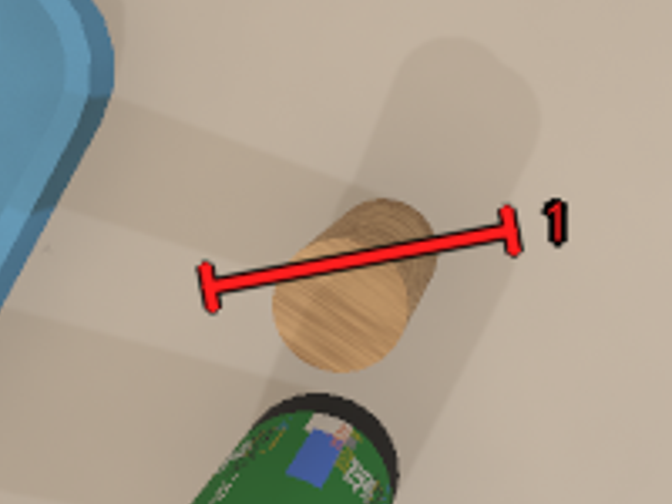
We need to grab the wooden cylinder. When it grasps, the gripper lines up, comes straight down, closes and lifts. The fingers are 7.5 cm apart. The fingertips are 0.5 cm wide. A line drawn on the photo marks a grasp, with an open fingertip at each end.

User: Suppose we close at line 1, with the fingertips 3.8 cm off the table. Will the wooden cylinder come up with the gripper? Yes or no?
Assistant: Yes
